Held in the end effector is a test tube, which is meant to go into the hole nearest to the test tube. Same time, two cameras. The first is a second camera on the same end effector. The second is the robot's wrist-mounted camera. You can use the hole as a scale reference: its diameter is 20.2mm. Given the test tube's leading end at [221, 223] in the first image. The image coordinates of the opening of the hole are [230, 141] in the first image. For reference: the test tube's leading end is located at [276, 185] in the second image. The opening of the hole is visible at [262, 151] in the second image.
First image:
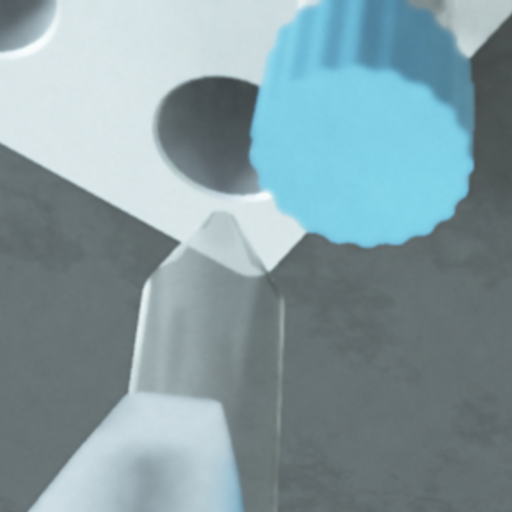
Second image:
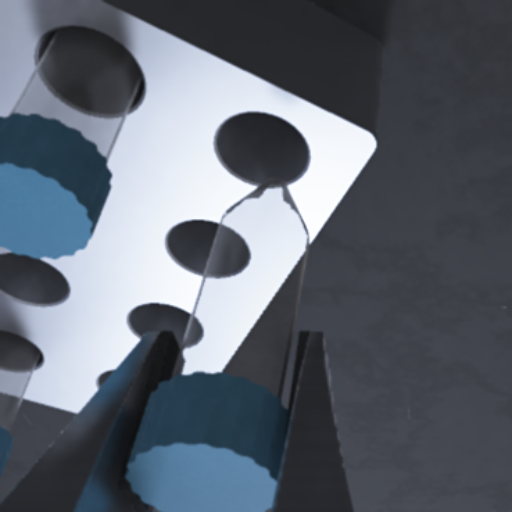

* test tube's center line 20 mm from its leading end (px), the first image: [212, 328]
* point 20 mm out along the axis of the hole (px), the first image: [209, 237]
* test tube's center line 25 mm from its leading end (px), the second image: [257, 265]
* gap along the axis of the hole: 12 mm
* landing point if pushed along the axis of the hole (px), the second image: [283, 150]
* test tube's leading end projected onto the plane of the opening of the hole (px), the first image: [233, 168]

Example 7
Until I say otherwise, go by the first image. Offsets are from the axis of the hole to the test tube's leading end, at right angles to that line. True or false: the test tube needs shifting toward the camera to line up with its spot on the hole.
True

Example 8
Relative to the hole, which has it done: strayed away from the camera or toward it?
away

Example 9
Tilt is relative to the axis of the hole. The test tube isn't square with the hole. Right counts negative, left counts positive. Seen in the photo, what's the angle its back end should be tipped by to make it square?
5°

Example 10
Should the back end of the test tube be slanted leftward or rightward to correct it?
It should be slanted leftward.

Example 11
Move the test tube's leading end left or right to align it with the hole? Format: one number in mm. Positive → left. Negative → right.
1

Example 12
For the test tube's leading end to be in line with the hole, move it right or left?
left
